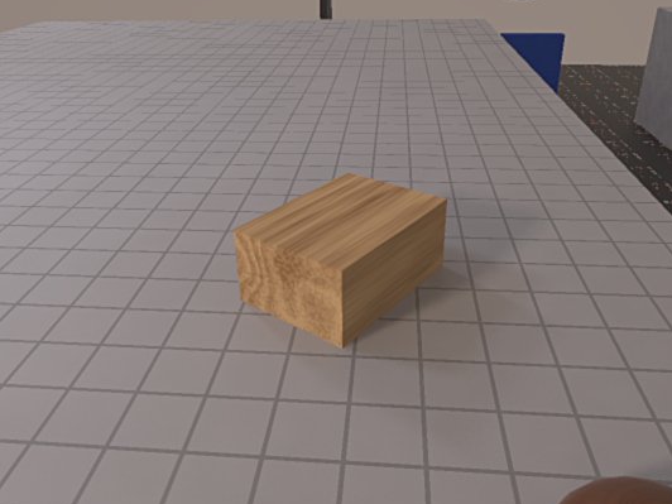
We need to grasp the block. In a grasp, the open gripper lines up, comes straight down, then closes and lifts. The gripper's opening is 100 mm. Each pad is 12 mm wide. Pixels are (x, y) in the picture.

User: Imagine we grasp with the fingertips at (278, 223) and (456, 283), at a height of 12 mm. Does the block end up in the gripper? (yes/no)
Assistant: yes
